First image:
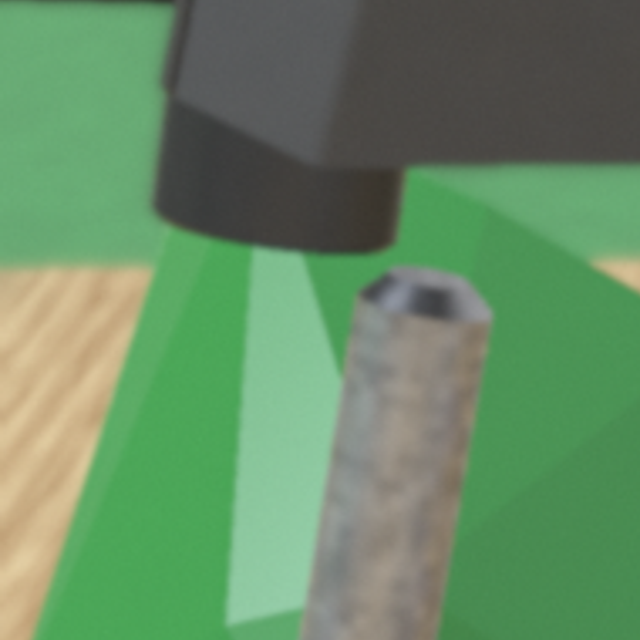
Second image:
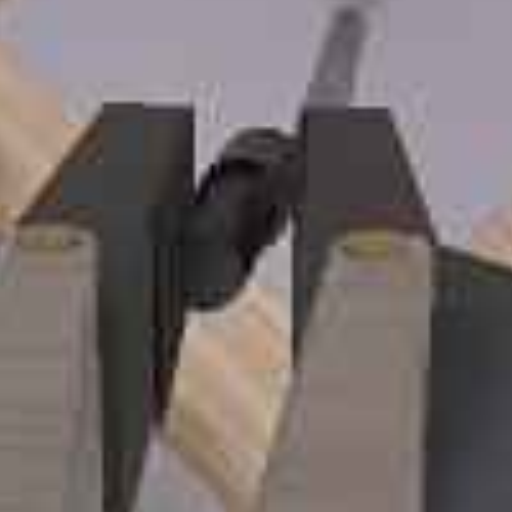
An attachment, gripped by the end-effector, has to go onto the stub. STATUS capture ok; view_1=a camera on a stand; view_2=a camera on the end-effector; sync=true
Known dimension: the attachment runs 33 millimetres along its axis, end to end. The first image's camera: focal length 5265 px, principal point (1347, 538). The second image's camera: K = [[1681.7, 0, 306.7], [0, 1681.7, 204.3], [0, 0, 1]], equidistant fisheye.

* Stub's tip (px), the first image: (429, 277)
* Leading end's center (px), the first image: (273, 231)
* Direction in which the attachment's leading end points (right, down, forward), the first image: [-0.17, 0.97, 0.19]
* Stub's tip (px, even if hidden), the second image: (316, 141)
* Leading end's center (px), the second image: (263, 171)
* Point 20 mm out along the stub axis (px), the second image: (301, 197)
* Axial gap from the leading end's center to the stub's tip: 0 mm
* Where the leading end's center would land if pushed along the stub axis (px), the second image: (263, 170)
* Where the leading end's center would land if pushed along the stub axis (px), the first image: (271, 240)
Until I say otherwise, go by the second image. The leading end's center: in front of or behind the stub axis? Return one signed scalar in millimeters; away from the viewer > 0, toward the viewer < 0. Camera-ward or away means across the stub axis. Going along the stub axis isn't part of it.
+5
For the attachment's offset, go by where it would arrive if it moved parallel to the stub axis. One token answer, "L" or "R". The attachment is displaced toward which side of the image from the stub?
L
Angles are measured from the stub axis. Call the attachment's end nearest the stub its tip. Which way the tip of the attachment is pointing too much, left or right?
It points too much to the right.
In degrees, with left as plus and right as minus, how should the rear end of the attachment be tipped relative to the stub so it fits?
-3°
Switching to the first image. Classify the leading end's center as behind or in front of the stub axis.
Behind
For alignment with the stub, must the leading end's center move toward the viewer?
Yes
